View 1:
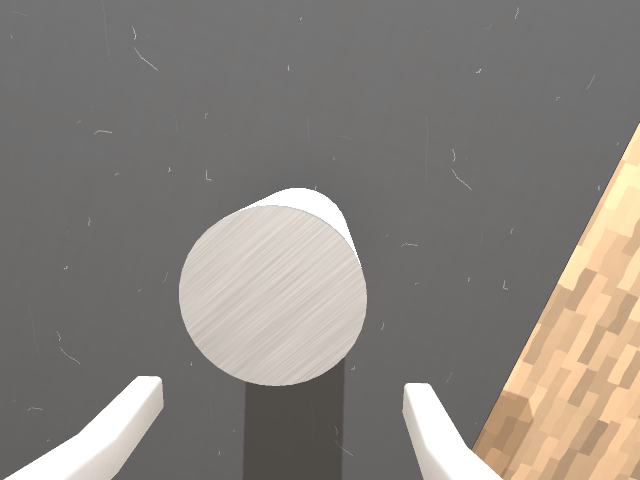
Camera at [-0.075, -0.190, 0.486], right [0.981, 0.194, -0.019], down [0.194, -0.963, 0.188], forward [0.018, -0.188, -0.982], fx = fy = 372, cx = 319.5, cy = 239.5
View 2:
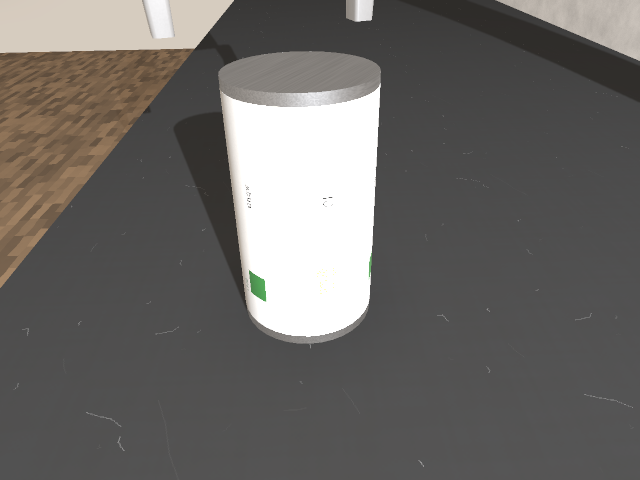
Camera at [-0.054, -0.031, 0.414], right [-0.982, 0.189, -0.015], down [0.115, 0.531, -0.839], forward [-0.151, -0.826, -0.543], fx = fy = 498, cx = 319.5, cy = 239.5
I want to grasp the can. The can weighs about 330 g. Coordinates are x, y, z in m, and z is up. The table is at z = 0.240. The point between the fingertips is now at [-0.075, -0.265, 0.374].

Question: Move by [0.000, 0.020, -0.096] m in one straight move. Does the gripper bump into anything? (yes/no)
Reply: yes

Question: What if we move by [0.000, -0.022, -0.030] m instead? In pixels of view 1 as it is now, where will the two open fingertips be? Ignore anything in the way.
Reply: [187, 397] and [376, 402]

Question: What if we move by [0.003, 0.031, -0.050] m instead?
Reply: [225, 268] and [404, 272]
